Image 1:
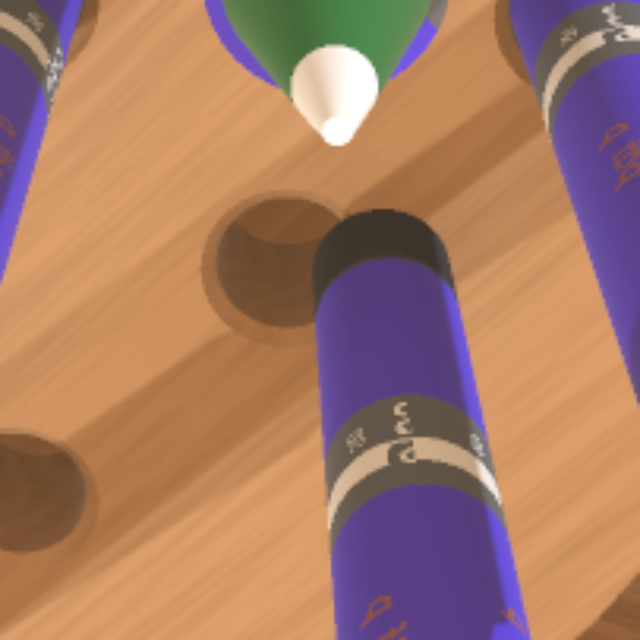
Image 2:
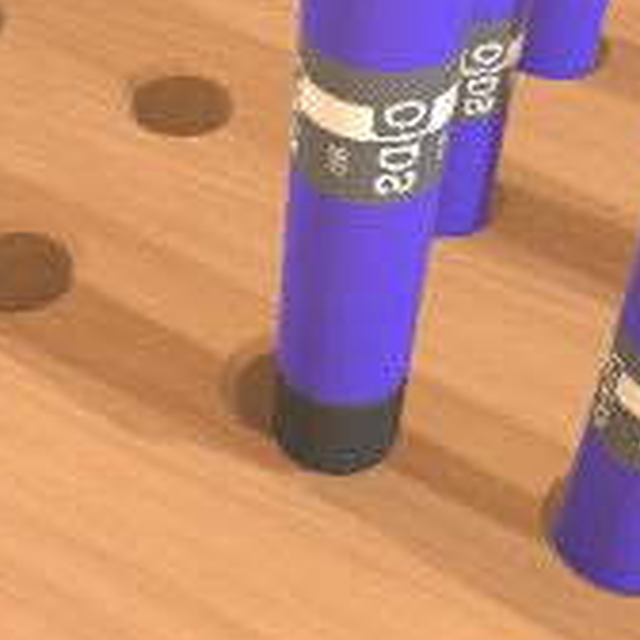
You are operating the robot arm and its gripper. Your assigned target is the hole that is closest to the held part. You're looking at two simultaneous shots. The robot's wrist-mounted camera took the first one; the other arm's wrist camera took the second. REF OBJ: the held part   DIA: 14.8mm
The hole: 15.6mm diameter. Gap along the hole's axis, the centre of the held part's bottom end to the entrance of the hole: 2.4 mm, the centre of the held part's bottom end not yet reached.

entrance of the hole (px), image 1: (287, 269)
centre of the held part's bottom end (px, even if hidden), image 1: (380, 268)
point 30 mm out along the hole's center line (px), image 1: (288, 405)
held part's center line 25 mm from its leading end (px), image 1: (396, 379)
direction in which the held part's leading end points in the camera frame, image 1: [-0.01, -0.35, 0.94]
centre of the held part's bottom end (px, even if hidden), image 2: (333, 430)
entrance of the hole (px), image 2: (296, 385)
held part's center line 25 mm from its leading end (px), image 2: (352, 278)
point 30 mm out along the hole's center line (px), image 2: (310, 198)
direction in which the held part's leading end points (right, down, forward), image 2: [-0.04, 0.67, 0.74]
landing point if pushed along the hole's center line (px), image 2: (332, 443)
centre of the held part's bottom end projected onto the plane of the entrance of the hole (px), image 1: (379, 259)

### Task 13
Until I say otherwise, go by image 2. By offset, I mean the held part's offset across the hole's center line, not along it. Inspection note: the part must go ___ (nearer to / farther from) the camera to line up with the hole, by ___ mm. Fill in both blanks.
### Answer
Farther from, 8.7 mm

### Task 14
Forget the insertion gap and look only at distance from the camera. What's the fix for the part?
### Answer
Move it away from the camera.

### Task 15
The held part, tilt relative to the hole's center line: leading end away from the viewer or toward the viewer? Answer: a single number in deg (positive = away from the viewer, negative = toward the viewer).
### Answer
1

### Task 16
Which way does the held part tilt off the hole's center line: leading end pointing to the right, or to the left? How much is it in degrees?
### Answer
1° left

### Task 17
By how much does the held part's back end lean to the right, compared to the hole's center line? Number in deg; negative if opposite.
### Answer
1

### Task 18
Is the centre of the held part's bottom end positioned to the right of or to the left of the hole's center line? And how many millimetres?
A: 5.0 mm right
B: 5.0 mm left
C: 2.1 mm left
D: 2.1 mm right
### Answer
A

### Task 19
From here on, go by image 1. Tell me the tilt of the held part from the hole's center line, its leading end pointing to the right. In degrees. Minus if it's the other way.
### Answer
-1

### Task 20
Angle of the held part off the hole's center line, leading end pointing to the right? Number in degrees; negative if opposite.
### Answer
-1
